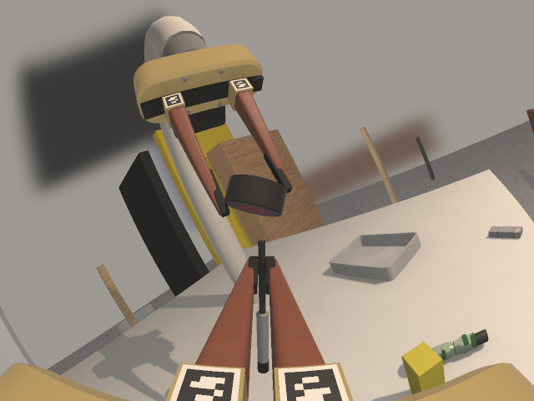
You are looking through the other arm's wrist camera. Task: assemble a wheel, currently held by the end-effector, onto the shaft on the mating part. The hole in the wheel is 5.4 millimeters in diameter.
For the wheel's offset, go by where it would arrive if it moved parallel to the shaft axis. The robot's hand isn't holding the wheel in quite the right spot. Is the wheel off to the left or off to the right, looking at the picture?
It's off to the left.

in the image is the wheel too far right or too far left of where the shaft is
too far left

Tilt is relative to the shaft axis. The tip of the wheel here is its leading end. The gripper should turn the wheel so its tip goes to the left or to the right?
So the tip goes to the right.

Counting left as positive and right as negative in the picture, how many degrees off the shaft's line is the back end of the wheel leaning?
-13°

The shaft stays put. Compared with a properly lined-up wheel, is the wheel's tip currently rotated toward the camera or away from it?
The tip is rotated 17° toward the camera.

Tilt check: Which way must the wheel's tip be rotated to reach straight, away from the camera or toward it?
The tip must be rotated 17° away from the camera.

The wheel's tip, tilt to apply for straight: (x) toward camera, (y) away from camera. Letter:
y

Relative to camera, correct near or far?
Near

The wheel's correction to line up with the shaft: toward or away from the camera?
Toward
